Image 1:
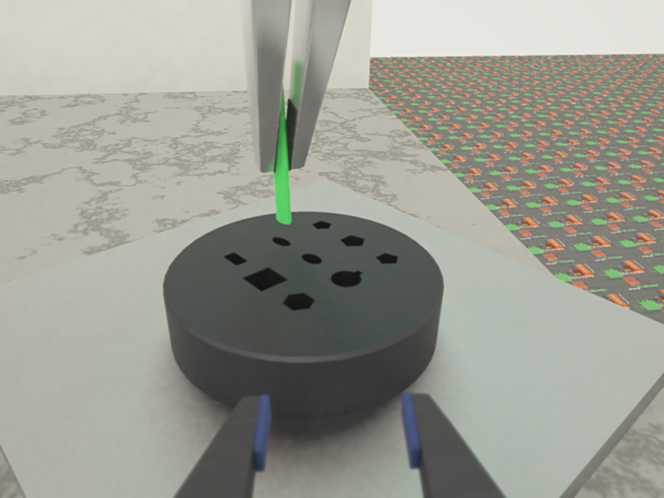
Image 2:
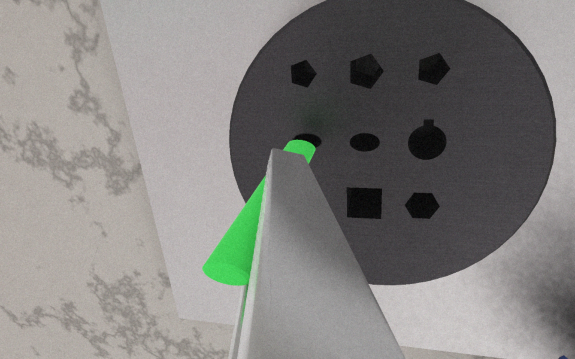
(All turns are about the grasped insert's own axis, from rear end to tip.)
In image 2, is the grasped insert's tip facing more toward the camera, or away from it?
Away
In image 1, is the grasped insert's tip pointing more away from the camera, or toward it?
Away
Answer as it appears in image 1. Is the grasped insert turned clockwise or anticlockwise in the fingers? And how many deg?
10° anticlockwise
